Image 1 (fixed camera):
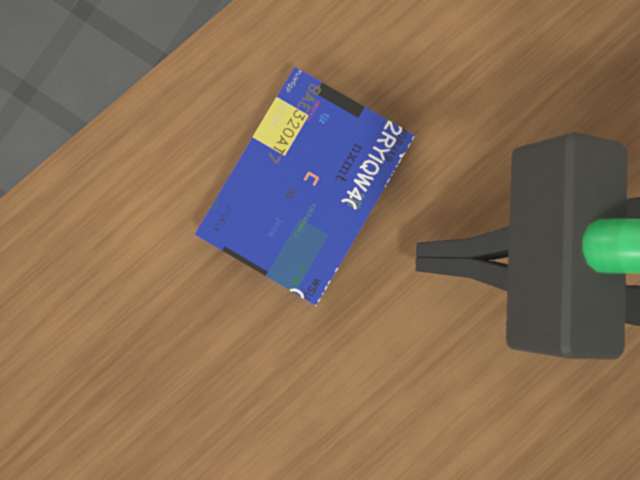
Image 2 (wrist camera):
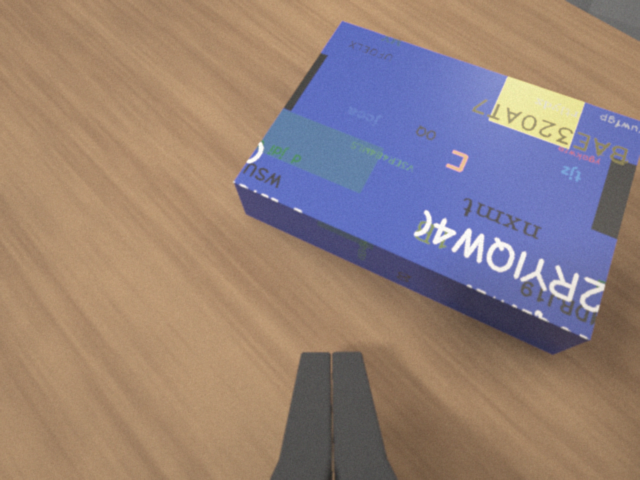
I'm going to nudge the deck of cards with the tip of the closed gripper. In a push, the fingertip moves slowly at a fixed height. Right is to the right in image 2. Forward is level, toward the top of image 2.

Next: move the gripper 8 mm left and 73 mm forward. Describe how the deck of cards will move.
It slides, and turns clockwise by about 30° (seen from above).
